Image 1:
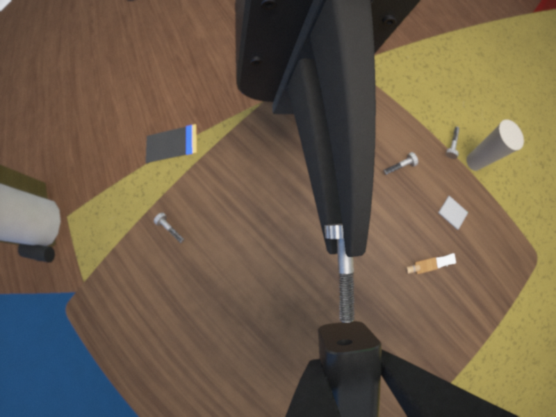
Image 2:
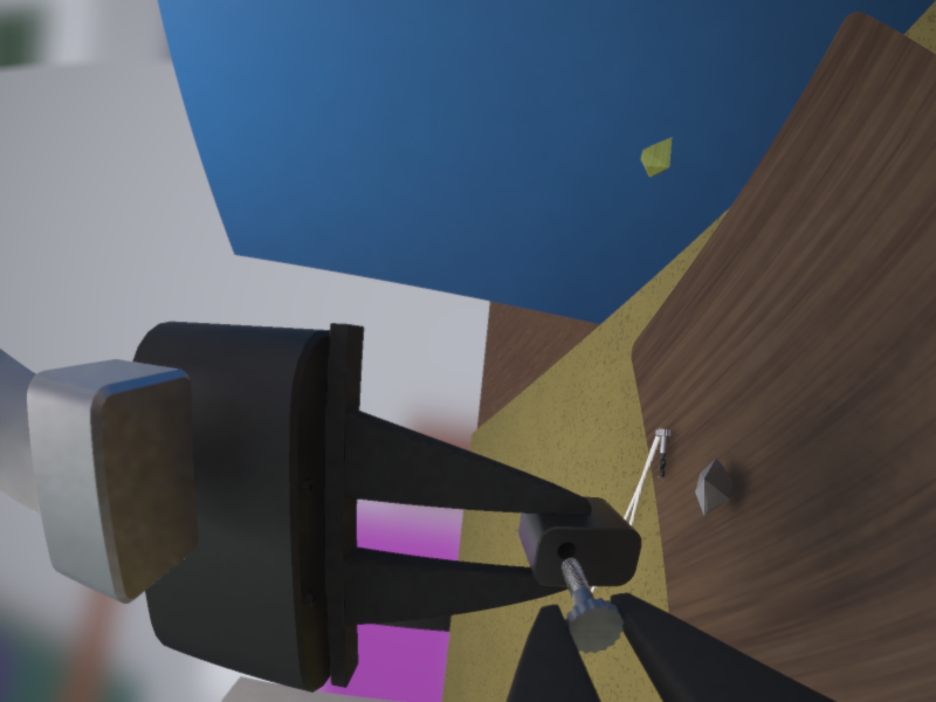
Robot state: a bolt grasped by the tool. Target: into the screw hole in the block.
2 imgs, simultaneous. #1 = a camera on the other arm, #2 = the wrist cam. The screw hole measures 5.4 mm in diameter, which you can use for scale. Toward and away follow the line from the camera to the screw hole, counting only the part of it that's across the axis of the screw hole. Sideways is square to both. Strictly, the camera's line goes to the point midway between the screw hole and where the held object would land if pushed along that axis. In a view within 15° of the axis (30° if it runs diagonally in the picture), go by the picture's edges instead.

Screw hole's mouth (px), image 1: (344, 342)
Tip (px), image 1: (347, 320)
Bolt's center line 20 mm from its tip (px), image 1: (345, 260)
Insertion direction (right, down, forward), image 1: [0.07, 0.99, -0.08]
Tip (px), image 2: (570, 566)
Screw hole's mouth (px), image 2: (567, 550)
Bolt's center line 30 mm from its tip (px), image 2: (594, 627)
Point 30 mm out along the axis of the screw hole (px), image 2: (596, 603)
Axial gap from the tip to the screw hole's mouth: 8.2 mm
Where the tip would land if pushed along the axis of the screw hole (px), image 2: (563, 553)
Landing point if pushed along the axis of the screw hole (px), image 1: (347, 342)
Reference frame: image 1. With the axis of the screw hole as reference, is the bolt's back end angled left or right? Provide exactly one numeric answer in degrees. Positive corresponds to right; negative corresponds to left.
1
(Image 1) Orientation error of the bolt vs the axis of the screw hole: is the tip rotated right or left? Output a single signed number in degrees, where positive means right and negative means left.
-1
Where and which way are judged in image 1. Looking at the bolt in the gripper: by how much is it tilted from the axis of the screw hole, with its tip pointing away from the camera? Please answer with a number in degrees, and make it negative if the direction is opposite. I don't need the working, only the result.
3
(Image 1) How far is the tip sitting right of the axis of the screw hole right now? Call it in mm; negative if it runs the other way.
1.0
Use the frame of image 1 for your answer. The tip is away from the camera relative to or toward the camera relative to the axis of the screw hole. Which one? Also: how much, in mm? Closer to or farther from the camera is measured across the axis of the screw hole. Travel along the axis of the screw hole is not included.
Toward, 0.6 mm
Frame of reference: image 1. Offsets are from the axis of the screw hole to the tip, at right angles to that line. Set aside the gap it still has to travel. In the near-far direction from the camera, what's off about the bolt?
It's too near the camera.
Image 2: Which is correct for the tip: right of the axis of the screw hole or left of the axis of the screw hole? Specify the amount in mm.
Left, 1.2 mm
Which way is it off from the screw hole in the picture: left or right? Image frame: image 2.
Left
